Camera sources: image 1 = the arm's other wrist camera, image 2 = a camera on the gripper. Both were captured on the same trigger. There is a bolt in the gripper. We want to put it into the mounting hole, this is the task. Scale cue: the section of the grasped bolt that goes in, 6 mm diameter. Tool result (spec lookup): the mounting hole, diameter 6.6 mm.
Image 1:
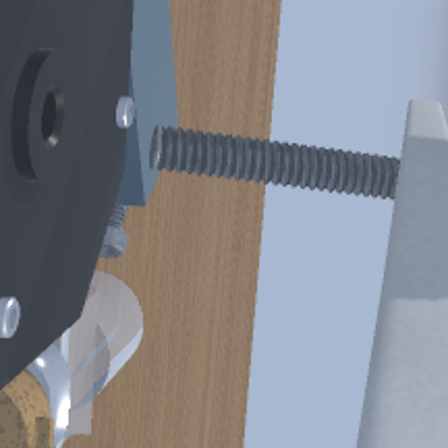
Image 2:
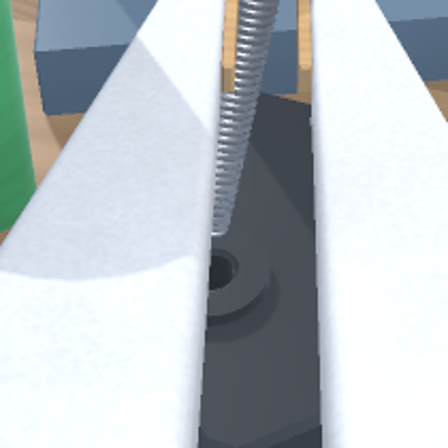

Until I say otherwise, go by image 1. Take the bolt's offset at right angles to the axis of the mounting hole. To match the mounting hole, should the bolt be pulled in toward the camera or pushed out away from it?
Pushed out
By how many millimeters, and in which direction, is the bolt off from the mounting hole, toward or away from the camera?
3.6 mm toward the camera
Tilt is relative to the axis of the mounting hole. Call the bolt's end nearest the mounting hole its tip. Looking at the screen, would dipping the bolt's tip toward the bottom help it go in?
Yes
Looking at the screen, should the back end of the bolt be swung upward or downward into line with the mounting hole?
upward
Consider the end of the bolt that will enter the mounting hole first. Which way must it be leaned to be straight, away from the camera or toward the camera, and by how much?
Away from the camera, 21.3°
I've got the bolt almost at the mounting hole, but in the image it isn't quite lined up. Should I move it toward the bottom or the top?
top
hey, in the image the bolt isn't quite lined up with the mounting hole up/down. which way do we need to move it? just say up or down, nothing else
up
